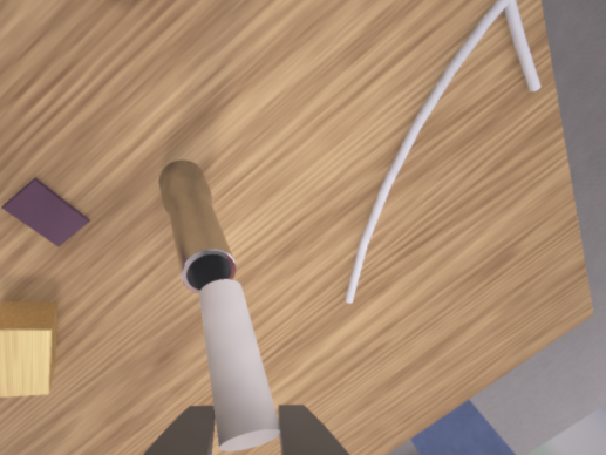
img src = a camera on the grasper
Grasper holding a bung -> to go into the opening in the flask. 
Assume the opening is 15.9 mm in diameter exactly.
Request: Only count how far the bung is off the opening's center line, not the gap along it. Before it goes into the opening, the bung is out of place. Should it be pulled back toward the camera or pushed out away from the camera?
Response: Pulled back

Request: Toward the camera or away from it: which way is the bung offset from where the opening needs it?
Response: Away

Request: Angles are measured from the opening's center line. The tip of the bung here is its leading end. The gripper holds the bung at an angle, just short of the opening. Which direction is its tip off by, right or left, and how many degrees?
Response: Right, 5 degrees

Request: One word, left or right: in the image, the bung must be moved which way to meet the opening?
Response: left

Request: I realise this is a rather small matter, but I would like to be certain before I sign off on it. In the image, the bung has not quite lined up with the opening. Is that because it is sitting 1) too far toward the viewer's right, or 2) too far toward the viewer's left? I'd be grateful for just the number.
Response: 1

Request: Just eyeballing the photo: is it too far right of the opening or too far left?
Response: It's too far right.

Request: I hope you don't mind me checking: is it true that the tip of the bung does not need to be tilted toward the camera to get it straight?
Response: Yes
